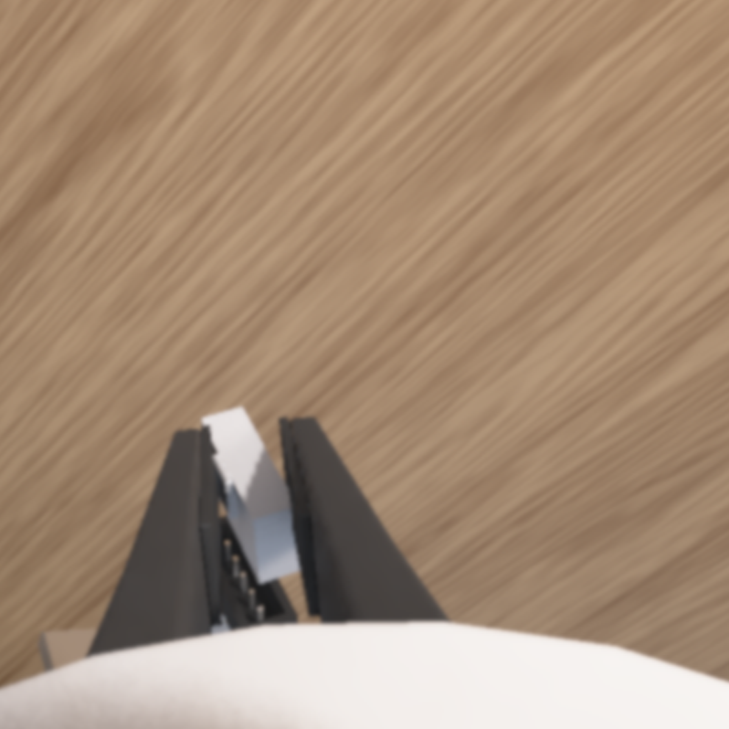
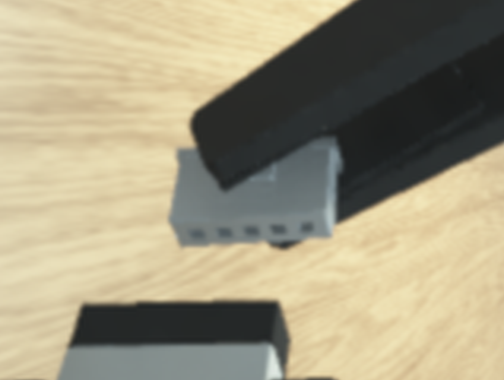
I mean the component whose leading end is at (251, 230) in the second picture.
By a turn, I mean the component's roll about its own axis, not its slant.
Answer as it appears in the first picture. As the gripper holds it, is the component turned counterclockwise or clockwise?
Counterclockwise
